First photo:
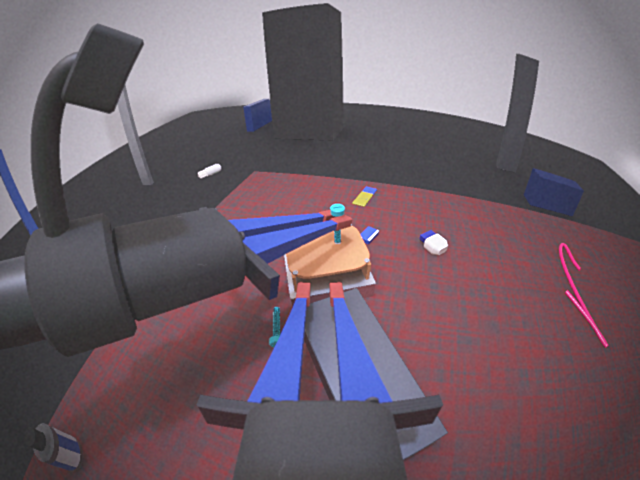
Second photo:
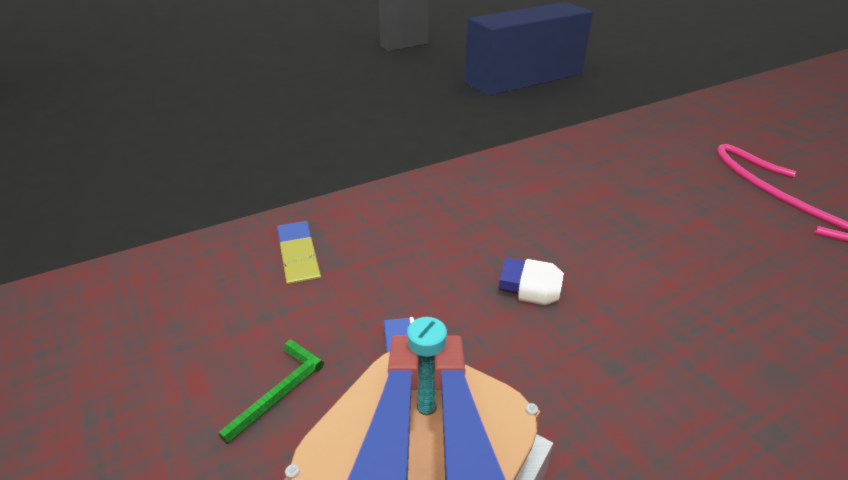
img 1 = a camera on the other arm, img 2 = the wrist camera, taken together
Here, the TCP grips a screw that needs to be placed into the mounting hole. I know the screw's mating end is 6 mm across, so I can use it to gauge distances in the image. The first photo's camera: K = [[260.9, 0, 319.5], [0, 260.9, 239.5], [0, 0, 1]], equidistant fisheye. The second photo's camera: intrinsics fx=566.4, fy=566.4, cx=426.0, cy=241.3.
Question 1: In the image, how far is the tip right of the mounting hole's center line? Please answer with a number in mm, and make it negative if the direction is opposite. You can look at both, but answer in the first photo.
0
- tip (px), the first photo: (337, 241)
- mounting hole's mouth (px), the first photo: (337, 241)
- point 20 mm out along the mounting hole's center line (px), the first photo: (337, 223)
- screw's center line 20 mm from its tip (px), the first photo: (337, 223)
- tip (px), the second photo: (426, 406)
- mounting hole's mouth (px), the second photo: (426, 406)
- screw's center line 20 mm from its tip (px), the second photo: (426, 365)
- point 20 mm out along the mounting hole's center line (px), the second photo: (427, 365)
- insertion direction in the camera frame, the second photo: [0.00, 0.80, 0.60]
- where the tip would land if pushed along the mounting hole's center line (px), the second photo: (426, 406)
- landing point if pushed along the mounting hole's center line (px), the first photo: (337, 241)
